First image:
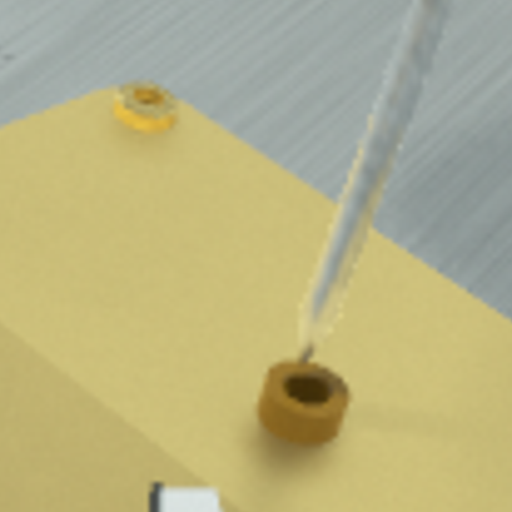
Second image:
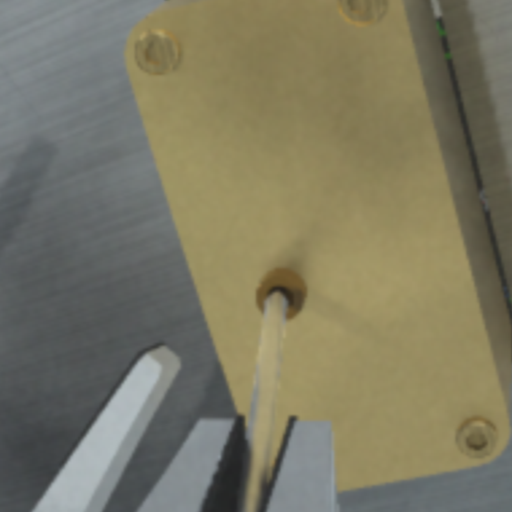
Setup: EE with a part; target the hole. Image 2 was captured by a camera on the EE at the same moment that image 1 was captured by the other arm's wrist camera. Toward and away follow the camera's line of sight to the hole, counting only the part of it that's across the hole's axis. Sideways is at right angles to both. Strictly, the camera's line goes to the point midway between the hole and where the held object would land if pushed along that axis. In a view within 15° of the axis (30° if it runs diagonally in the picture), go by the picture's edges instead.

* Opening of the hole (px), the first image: x=307, y=387
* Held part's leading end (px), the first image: x=300, y=364
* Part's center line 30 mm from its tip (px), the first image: x=417, y=45
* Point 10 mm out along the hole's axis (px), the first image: x=337, y=294
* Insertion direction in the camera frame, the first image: [-0.22, 0.78, 0.58]
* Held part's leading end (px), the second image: x=277, y=292
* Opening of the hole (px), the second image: x=279, y=298
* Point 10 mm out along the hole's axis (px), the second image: x=268, y=326
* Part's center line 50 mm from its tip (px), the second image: x=259, y=438
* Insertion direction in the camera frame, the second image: [0.00, -0.39, 0.92]
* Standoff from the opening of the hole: 0.13 cm
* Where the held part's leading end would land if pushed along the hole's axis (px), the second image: x=279, y=289
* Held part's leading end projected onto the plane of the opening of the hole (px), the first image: x=297, y=376
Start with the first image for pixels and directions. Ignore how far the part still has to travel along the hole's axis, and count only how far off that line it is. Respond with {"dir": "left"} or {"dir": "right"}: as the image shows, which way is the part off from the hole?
{"dir": "left"}
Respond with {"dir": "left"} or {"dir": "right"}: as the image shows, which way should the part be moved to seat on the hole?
{"dir": "right"}
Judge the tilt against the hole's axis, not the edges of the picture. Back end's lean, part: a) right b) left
a
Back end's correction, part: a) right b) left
b
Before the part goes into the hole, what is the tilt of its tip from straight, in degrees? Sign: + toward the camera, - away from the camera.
+7°
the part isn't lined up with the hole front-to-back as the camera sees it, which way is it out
back, away from the camera
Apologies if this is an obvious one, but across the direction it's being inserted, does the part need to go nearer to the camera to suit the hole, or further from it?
nearer
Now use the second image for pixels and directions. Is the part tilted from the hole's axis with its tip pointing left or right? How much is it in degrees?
Left, 5°
